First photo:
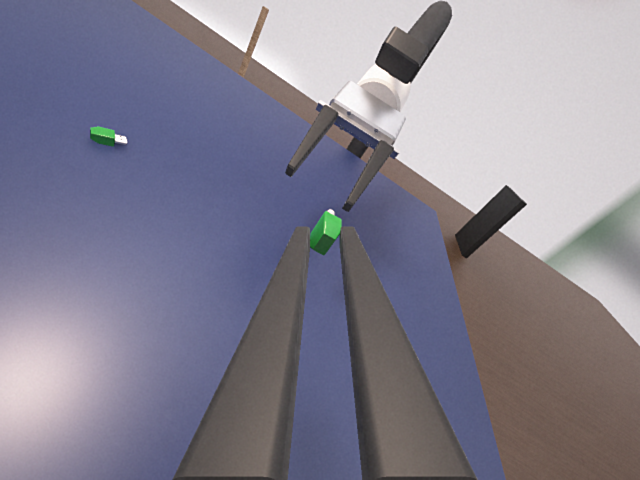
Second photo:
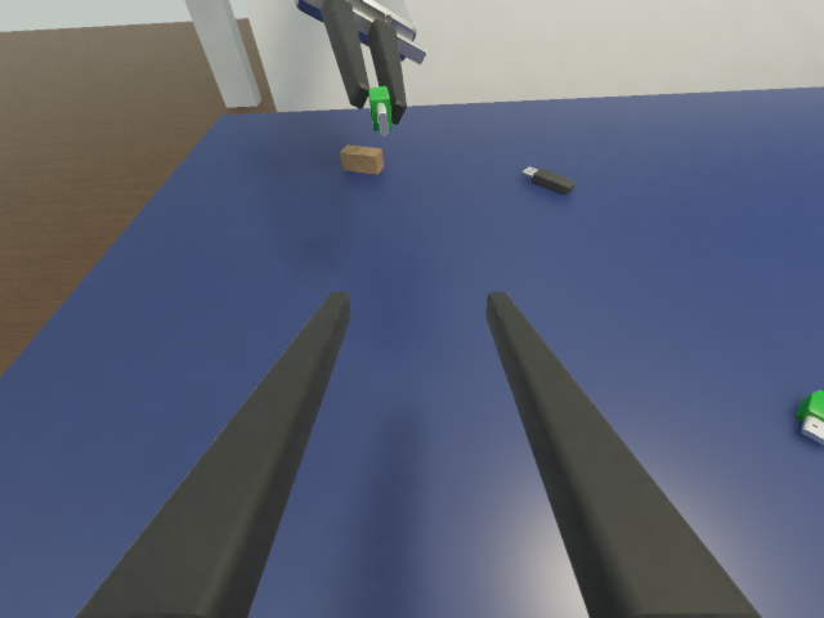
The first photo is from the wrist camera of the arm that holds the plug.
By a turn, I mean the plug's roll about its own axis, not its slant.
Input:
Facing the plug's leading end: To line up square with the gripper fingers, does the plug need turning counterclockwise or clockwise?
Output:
Clockwise
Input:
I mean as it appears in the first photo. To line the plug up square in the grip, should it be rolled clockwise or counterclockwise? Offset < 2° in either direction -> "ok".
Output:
Counterclockwise
